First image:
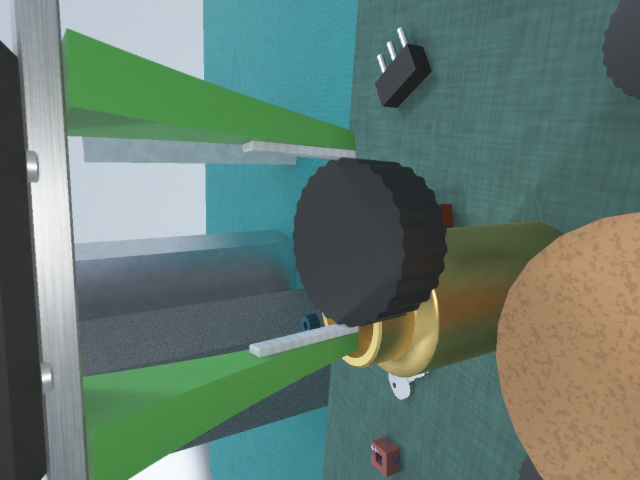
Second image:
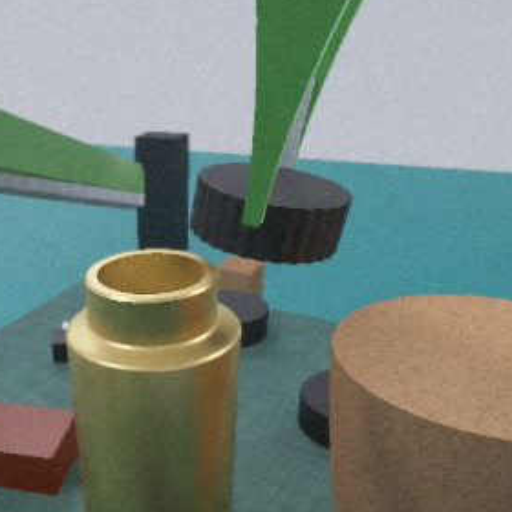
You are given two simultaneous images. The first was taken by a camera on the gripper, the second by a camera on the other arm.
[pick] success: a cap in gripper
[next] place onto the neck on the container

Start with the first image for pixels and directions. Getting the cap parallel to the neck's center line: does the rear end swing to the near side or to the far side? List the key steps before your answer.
Leading end at (381, 239)
10 mm back along its center line: (357, 241)
If it were straight, that would be at (354, 242)
The difference has a component of 3.1 px to the near side
At about 1.9 px/mm, that's 3.1 / 1.9 = 1.6 mm
Its rear end leans asin(1.6 / 10) = 9° that way, so its leading end points to the far side
Answer: far side
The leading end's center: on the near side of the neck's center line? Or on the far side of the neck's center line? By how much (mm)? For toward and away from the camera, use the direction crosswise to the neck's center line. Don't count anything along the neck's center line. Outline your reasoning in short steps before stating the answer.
The first image: leading end at (381, 239), neck at (346, 312)
The second image: leading end at (261, 234), neck at (150, 272)
Let g be the gap along the axis, d the offset away from the first image's camera, and s the offset downward in the first image
s ≈ -22.5 mm
In the first image it looks -14.7 mm out along the axis: 0.86 g + 0.51 d + 0.04 s = -14.7
In the second image it looks 36.4 mm across the axis (right is positive): -0.99 d - 0.12 s = 36.4
Solving: g = 4.1 mm, d = -34.0 mm
Answer: near side, 34.0 mm
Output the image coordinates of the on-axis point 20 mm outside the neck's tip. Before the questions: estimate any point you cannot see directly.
(299, 321)
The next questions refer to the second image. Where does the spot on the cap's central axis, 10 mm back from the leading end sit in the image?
(268, 205)
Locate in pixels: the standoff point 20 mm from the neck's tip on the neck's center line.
(149, 208)
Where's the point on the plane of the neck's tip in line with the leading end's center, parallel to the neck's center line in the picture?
(260, 246)
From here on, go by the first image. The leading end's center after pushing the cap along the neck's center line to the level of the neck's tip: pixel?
(391, 238)
